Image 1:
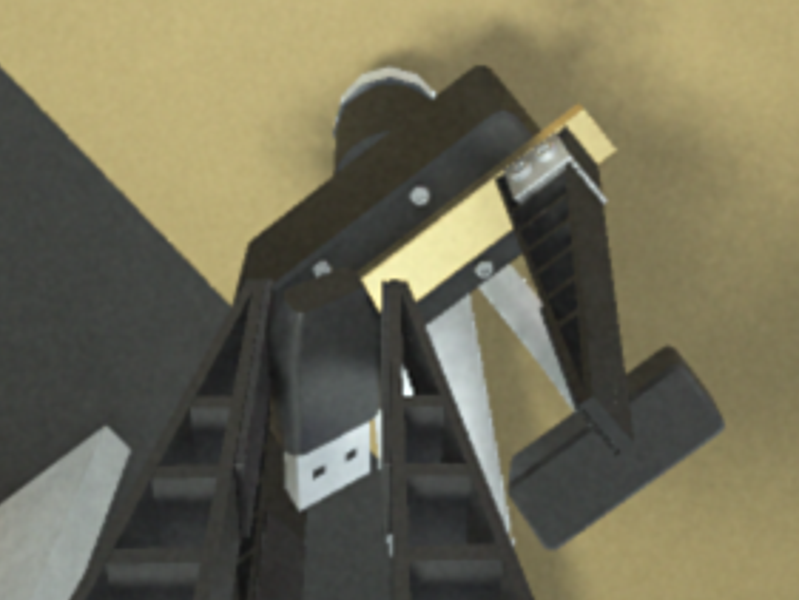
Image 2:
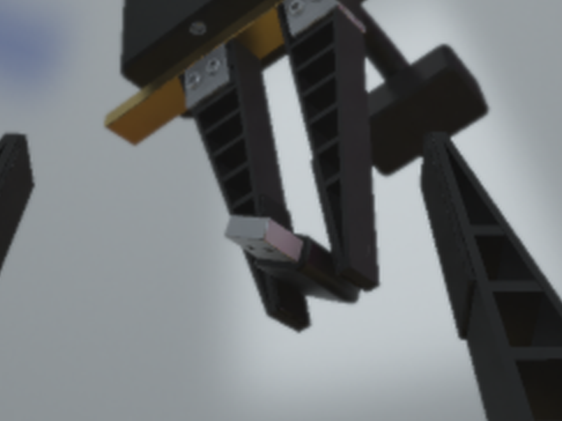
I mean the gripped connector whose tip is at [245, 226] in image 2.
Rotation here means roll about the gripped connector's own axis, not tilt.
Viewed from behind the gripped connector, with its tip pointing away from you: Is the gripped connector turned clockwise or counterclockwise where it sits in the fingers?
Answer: Counterclockwise
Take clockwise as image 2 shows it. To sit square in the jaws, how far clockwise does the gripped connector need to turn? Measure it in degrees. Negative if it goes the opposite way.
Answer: -32
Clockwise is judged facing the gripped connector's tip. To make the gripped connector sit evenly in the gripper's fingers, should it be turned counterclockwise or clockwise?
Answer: Counterclockwise
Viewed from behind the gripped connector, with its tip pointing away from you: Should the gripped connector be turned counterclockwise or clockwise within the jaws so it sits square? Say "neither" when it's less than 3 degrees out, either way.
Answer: Clockwise
